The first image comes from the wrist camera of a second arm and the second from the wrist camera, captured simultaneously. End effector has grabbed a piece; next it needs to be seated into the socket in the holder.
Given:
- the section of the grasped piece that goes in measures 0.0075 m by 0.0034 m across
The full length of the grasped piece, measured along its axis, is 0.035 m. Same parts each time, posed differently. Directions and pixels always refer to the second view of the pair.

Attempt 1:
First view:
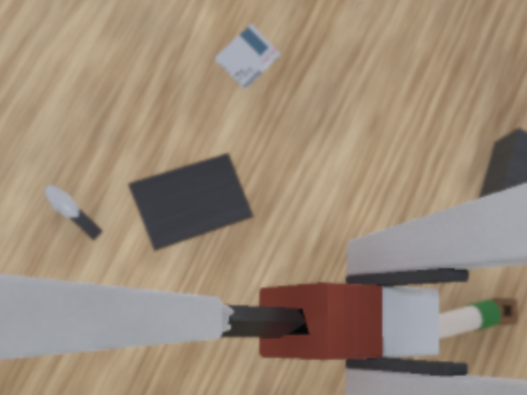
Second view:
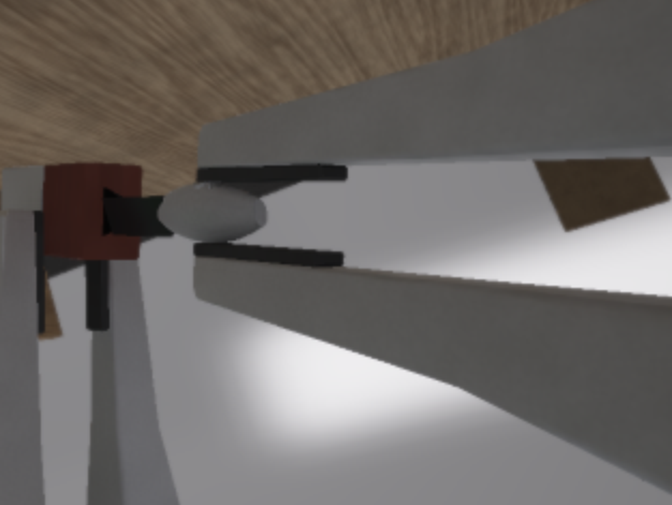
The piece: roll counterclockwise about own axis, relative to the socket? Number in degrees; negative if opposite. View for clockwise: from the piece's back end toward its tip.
+22

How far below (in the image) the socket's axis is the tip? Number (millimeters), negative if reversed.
+0.3

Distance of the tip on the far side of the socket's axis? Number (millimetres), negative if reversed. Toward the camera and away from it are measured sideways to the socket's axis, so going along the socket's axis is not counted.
0.0
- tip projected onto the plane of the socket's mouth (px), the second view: x=112, y=213

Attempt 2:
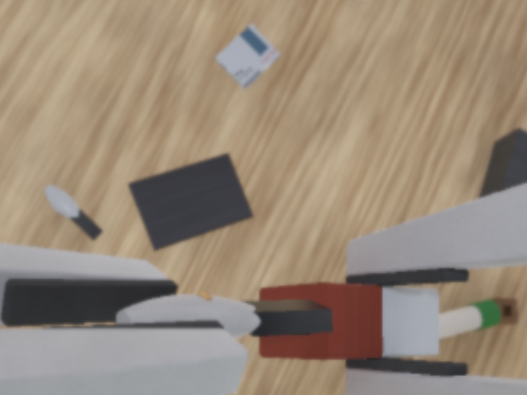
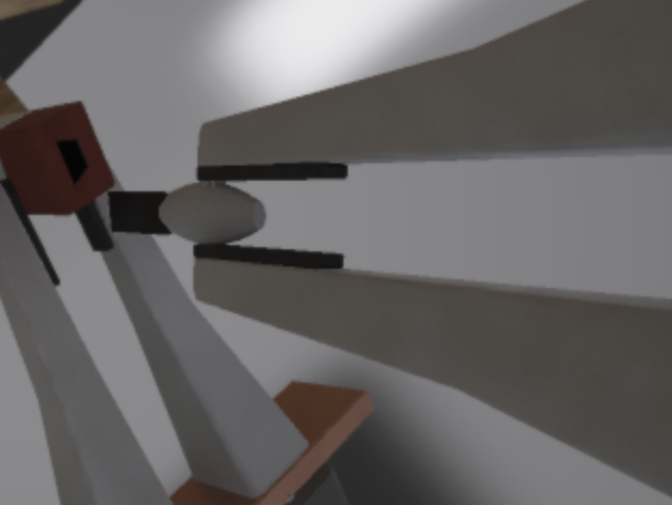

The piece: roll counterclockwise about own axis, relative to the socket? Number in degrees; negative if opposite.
-20

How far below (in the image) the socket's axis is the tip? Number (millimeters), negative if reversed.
+10.0

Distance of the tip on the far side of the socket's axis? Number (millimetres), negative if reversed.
+5.9
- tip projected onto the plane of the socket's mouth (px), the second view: x=101, y=210

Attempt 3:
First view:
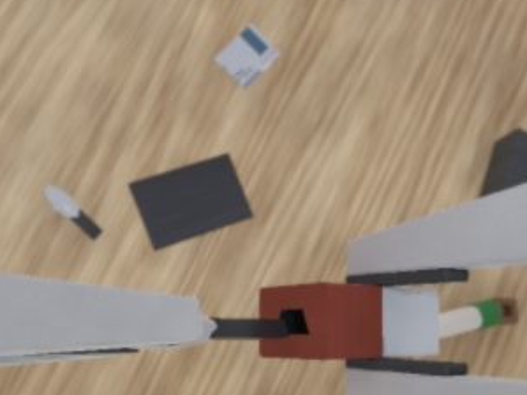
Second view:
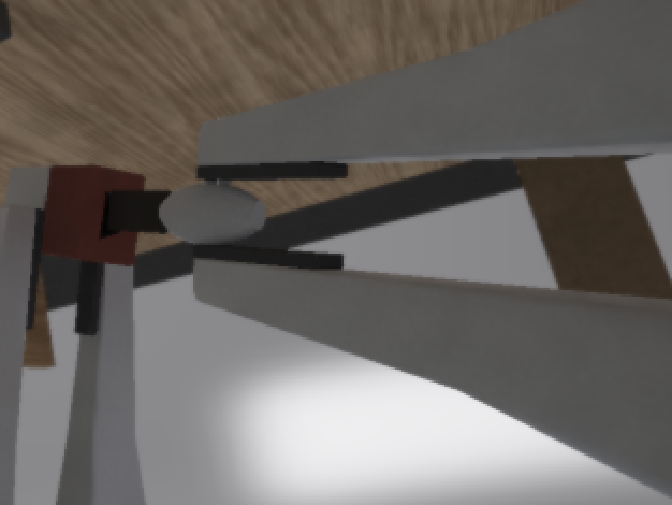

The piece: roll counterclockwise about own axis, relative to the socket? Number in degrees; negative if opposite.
+3

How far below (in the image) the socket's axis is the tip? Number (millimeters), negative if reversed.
-1.1

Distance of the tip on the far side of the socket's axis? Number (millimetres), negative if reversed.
-1.3
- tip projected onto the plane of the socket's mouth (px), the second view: x=107, y=210

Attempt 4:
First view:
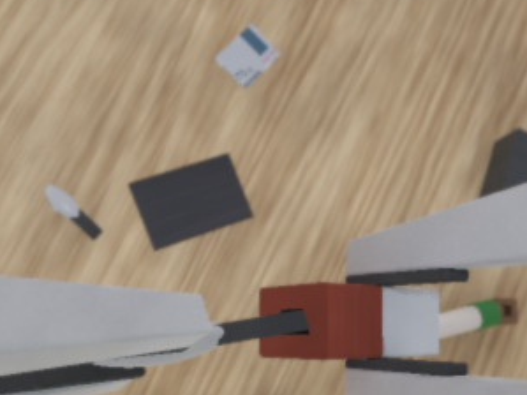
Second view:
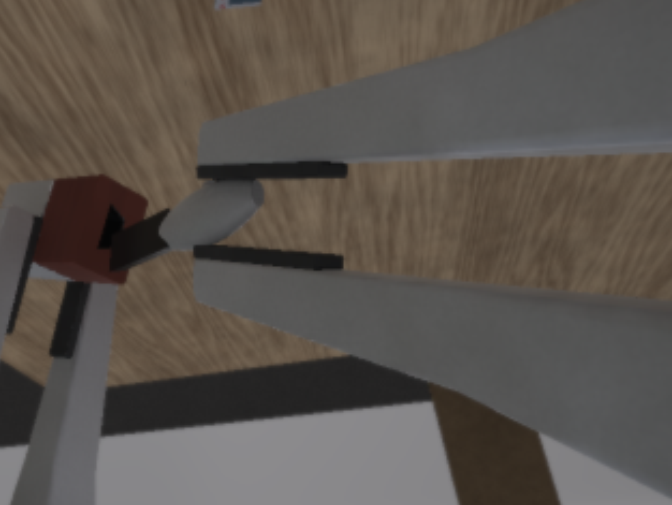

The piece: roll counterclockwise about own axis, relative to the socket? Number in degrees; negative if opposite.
+3

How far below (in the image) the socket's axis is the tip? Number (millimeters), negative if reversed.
+4.9

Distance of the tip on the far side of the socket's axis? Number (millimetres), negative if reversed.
-1.7
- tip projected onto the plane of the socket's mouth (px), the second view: x=105, y=256

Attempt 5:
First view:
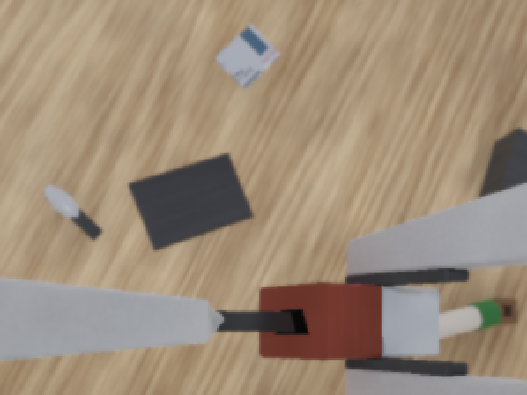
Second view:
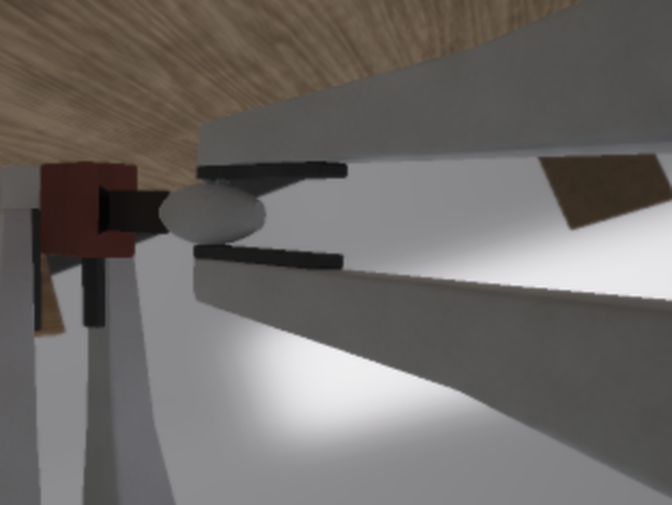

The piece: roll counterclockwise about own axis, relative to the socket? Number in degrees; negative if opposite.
0

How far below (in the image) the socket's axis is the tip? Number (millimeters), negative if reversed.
0.0

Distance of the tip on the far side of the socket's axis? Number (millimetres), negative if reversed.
0.0
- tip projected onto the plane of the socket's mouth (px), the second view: x=108, y=210
